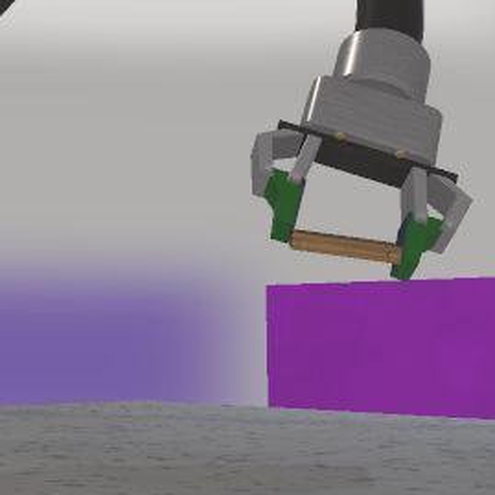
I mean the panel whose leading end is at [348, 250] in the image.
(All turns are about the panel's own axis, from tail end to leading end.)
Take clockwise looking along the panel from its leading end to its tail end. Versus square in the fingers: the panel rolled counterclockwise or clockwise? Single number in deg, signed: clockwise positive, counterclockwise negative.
-10
